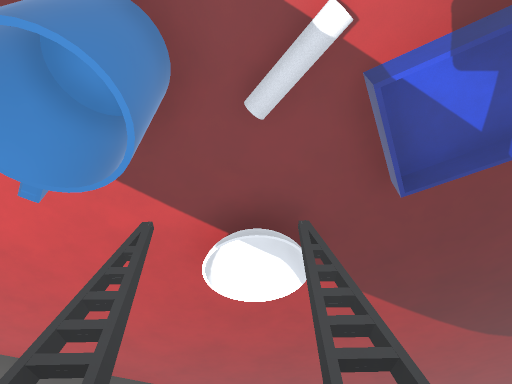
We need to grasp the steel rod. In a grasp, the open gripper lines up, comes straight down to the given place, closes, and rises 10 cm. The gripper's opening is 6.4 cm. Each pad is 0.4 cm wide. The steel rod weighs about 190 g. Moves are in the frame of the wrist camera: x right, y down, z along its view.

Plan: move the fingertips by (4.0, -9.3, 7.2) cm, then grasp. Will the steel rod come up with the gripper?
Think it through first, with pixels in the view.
Open fingertips: (248, 75) and (343, 75)
Their height above the table: 1.5 cm
Way in: clear.
The fingers overlap it by 0.4 cm from their tips.
They meet a corner or a slope.
That's too steep for friction to hold.
Answer: No

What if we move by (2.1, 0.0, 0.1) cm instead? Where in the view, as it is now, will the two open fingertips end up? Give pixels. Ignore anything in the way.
(202, 224) and (345, 223)

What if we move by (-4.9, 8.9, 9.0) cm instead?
(126, 333) and (215, 332)

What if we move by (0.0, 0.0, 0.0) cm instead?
(152, 224) and (297, 223)

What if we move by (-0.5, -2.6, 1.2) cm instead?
(150, 167) and (284, 167)

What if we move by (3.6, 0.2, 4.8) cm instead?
(240, 219) and (347, 218)

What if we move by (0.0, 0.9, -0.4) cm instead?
(150, 247) and (299, 245)

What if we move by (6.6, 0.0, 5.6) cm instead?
(289, 215) and (391, 214)

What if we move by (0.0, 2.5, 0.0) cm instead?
(153, 282) and (298, 280)
